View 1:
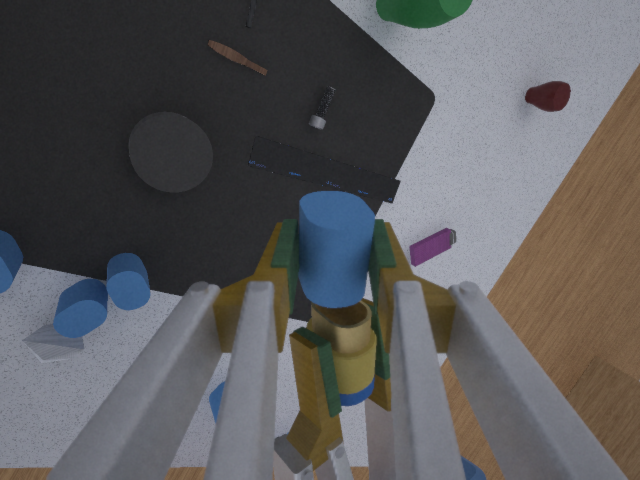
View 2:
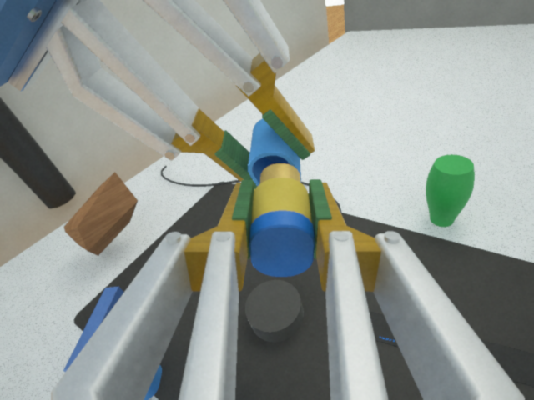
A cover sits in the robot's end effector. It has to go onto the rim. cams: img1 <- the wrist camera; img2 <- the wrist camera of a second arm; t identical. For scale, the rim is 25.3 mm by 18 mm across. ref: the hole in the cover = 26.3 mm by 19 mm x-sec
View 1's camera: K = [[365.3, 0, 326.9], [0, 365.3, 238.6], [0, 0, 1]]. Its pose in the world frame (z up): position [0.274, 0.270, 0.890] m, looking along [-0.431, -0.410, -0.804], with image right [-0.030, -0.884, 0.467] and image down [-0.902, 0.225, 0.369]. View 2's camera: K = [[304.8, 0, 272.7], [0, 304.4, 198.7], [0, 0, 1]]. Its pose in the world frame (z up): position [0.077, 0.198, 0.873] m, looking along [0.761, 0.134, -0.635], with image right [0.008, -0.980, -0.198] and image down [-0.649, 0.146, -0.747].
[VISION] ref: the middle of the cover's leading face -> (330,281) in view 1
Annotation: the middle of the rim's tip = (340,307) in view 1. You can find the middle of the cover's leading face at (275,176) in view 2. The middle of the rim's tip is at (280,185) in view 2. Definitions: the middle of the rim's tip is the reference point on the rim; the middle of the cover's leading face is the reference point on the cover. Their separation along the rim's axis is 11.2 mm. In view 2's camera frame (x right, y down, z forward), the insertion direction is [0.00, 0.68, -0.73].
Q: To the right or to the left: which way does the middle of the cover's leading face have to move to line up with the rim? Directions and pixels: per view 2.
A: Right
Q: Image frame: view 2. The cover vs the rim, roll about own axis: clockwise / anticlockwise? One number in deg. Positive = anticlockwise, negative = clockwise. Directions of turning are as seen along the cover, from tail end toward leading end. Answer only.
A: -23
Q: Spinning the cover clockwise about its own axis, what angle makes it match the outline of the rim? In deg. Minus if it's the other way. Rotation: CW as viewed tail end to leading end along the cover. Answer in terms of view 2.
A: -23
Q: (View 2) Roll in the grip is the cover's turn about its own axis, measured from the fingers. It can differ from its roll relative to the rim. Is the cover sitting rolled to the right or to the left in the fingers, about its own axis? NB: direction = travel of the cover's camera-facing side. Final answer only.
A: Right
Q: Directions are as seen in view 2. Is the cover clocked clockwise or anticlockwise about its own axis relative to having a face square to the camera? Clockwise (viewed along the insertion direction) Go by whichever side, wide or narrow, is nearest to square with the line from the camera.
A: Clockwise
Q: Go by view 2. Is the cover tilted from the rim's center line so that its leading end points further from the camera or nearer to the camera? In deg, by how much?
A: Further, 4°
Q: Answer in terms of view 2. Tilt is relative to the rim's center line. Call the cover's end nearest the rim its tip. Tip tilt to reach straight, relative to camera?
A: 4° toward the camera.
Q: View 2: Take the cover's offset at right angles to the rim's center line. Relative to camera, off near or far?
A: Far
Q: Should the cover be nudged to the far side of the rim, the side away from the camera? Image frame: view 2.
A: No
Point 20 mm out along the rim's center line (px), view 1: (341,263)
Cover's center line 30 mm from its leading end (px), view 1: (336,210)
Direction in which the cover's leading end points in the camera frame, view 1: [-0.06, 0.86, 0.50]
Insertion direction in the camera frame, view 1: [0.01, 0.89, 0.46]
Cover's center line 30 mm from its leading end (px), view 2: (276,139)
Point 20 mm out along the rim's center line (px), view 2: (279,160)
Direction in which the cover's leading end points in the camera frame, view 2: [-0.02, 0.73, -0.68]
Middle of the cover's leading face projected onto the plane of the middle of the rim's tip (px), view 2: (275,191)
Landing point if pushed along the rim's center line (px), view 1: (331,305)
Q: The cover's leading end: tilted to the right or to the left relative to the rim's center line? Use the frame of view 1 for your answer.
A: Left
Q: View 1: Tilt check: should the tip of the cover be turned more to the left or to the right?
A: right
